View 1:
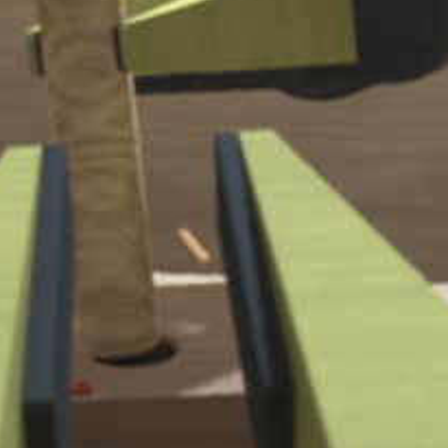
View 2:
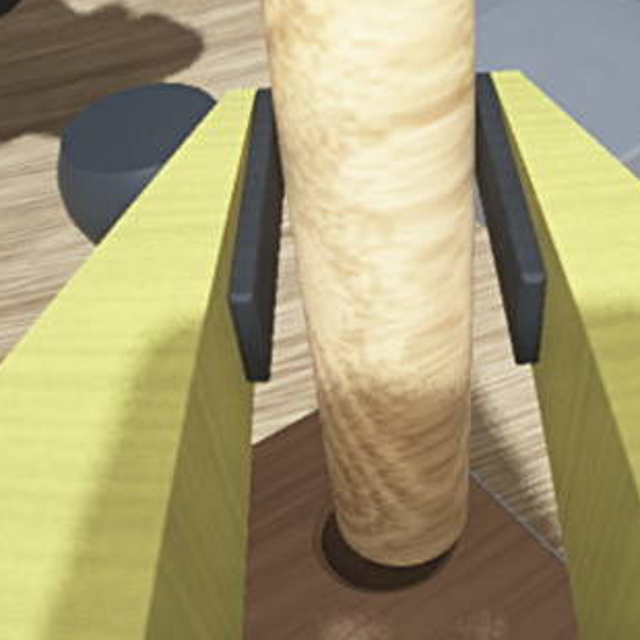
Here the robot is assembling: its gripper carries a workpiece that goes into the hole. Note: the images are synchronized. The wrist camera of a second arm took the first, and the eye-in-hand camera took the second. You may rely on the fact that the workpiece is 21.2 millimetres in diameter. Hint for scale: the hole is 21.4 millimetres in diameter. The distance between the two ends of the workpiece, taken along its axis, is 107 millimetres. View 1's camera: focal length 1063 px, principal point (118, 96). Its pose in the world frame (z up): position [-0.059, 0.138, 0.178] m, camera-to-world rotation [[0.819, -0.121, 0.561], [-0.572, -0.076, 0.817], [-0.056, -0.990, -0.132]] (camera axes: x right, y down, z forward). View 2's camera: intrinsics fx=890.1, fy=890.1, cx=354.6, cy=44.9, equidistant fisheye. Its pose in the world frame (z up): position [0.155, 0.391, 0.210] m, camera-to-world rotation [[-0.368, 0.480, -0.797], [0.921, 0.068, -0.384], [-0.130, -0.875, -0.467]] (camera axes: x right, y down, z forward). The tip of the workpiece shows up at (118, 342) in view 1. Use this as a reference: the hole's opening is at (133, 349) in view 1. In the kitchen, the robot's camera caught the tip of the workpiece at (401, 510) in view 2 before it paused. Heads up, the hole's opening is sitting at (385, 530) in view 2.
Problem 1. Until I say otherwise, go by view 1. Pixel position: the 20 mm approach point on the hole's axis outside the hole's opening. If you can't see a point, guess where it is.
(129, 272)

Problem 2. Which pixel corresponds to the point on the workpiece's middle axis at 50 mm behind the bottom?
(96, 146)

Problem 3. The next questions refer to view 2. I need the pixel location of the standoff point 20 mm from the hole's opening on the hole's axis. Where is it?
(370, 464)

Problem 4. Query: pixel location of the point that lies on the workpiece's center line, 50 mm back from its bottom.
(387, 297)

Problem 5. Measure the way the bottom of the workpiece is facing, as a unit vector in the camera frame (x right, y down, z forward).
[0.07, 0.88, 0.47]

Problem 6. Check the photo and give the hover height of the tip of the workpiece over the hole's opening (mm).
2.1 mm

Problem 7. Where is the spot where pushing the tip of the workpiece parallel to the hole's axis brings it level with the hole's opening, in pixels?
(402, 517)

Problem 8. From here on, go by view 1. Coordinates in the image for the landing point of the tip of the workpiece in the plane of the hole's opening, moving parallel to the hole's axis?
(118, 350)

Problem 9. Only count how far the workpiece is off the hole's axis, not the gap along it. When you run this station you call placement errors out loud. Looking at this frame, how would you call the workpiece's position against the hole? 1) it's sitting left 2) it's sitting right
1

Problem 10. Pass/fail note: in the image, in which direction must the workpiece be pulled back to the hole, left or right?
Right

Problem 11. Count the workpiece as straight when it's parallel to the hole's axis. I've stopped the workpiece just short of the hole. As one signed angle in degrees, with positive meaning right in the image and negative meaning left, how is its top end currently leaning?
-3°

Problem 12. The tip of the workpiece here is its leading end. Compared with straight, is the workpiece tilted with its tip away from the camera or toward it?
It's tilted with its tip toward the camera.

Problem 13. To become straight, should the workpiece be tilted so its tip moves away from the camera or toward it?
It should be tilted so its tip moves away from the camera.

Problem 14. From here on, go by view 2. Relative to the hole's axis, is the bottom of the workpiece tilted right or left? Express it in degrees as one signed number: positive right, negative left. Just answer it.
-3

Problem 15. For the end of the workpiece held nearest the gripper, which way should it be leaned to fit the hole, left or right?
left
